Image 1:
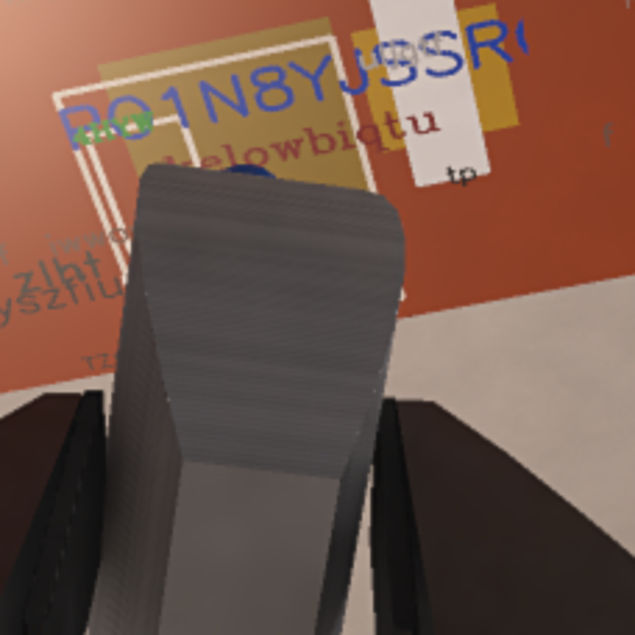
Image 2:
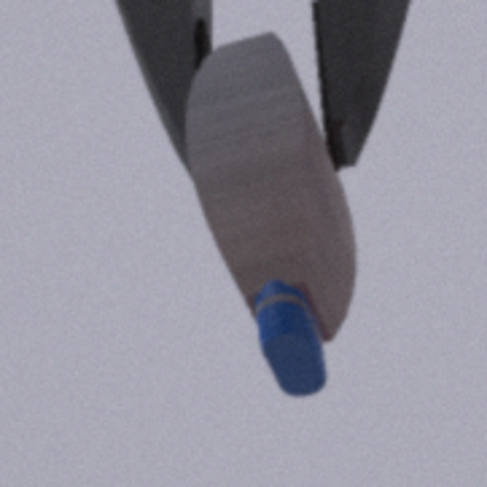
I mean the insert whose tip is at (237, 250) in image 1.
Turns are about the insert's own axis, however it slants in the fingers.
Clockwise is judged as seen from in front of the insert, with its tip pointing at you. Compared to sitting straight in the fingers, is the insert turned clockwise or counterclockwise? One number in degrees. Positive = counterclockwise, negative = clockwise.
7
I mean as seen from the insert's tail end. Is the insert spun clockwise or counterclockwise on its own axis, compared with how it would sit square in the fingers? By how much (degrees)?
7° clockwise
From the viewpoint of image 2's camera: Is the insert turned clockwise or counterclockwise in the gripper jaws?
Counterclockwise
